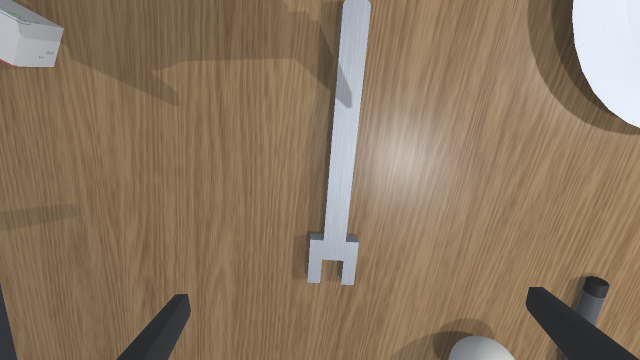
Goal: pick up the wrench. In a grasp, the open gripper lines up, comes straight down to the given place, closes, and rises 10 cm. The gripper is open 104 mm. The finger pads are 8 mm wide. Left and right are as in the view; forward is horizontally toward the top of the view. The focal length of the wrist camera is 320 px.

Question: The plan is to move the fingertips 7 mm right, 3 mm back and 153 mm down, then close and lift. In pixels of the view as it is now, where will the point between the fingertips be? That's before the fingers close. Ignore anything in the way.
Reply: [344, 166]

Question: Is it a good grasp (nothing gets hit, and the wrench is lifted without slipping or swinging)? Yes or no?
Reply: Yes

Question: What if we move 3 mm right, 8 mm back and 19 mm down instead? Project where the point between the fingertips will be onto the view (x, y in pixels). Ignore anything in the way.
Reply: [358, 283]

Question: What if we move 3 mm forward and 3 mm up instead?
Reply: [358, 296]

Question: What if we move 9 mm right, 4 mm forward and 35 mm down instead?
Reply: [369, 232]

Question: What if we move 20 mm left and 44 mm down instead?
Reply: [300, 231]

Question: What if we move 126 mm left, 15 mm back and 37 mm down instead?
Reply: [56, 269]

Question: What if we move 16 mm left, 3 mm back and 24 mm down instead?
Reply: [308, 262]

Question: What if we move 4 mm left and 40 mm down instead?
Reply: [338, 235]

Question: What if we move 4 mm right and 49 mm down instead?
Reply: [353, 225]
